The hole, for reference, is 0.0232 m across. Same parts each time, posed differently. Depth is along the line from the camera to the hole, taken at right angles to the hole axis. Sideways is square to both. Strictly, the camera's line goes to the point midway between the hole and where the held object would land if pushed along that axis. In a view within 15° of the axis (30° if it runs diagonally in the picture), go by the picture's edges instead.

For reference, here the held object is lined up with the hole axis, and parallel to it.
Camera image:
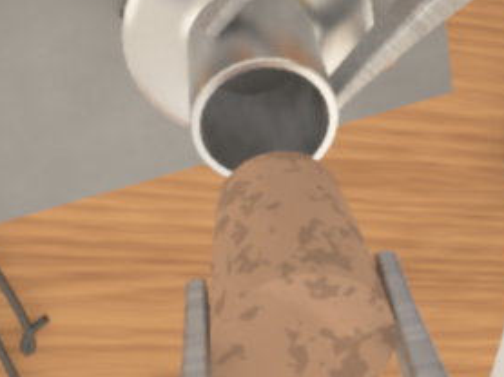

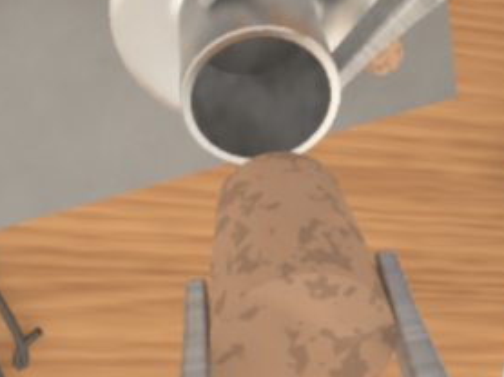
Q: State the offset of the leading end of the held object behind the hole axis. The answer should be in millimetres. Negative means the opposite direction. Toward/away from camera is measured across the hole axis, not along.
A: 11.1
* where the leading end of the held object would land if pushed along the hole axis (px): [270, 155]

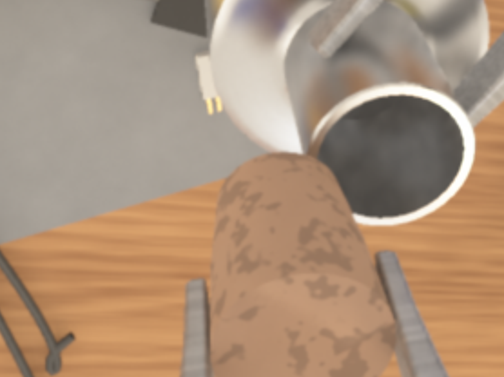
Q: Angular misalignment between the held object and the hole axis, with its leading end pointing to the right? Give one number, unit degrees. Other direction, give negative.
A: 0
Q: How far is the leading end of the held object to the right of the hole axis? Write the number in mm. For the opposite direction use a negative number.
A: -18.6
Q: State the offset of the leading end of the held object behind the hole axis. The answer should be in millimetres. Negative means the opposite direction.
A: 2.5
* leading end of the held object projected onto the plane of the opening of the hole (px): [278, 202]

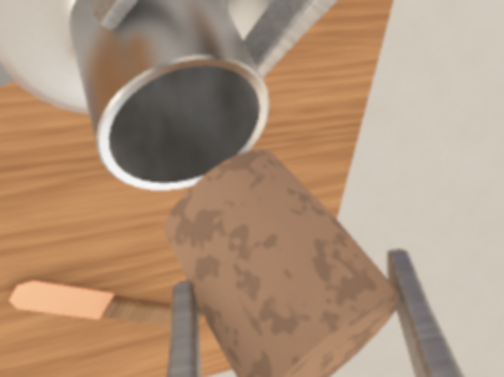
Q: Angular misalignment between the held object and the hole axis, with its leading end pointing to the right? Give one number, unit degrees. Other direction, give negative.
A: -14
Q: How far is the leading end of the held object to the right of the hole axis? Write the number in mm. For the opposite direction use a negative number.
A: 1.4
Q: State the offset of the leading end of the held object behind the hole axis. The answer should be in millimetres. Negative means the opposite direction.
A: 8.2
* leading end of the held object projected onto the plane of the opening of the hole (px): [207, 157]

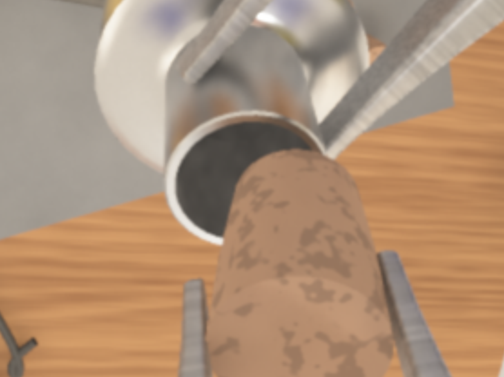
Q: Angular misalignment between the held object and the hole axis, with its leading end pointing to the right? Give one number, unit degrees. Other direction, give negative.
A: 7
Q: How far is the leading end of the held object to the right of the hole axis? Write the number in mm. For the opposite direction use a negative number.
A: 7.1
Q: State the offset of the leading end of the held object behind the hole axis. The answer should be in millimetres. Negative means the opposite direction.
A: 1.1
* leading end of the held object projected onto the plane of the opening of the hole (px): [292, 180]

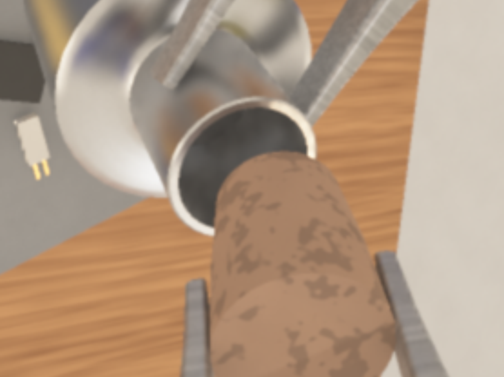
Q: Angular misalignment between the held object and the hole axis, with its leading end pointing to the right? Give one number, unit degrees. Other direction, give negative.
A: 15
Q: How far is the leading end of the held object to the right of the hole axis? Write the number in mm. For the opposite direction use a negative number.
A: 1.7
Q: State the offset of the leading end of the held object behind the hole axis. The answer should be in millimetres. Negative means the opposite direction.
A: -0.8
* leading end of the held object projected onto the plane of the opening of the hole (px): [251, 160]

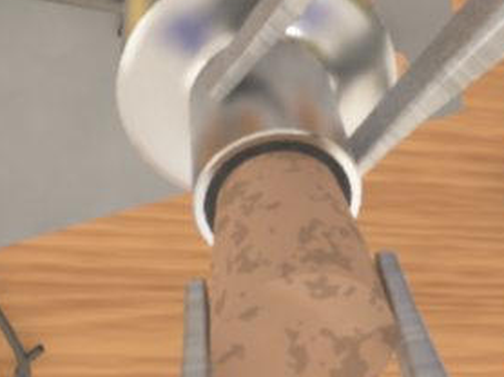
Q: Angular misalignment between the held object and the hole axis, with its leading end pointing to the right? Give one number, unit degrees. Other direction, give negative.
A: 0
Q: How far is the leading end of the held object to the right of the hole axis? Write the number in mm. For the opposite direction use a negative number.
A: 0.0
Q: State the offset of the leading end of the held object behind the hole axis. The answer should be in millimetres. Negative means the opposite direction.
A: 0.0
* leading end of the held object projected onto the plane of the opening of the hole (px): [278, 202]
